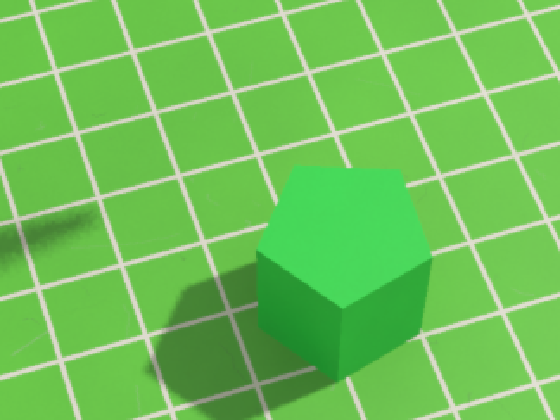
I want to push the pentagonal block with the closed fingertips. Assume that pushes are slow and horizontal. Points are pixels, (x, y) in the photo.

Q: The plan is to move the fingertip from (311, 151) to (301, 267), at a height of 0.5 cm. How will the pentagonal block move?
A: It slides, and turns counterclockwise by about 30° (seen from above).
